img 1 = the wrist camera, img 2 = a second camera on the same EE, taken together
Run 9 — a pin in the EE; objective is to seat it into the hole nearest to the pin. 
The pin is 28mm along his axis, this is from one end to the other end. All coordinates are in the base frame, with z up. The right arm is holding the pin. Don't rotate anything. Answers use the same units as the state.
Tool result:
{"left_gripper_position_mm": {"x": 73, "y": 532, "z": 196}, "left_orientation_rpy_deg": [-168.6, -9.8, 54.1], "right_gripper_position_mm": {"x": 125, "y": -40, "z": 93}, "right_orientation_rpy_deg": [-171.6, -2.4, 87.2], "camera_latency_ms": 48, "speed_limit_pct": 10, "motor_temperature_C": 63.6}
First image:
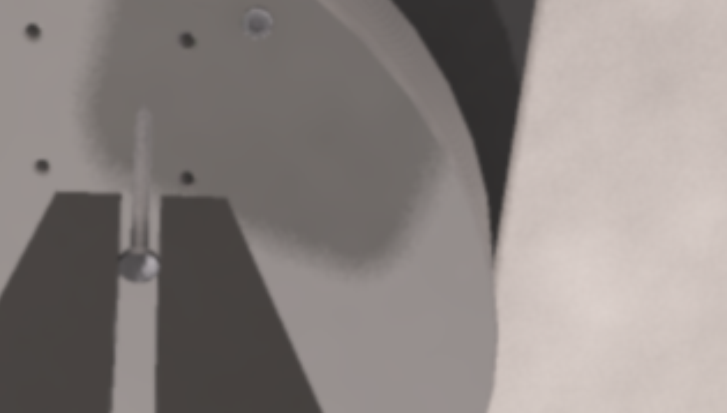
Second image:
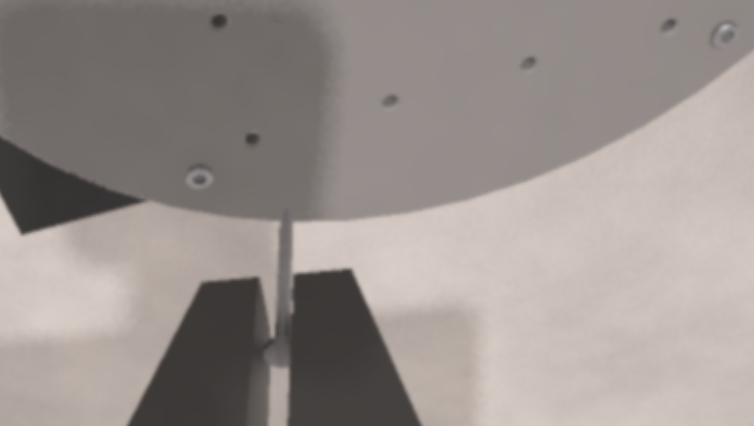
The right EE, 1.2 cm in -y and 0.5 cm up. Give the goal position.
{"x": 125, "y": -52, "z": 98}
